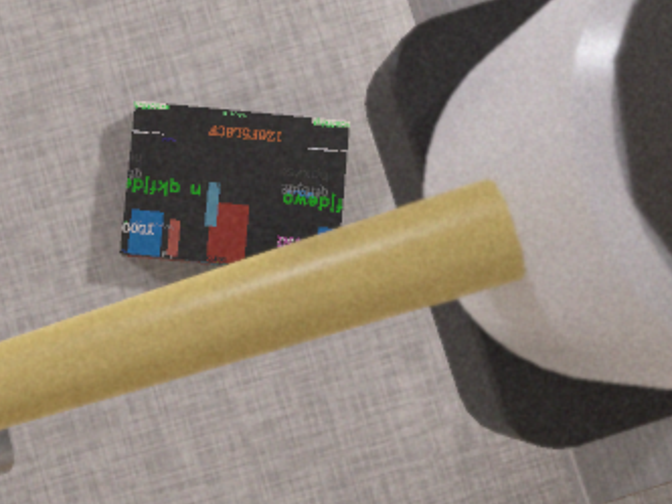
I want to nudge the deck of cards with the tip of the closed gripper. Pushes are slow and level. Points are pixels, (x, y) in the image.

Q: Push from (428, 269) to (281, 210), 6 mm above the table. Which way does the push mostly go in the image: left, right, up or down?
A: left

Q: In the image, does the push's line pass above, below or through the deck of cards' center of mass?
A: Through it

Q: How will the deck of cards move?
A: It slides along with almost no turn.
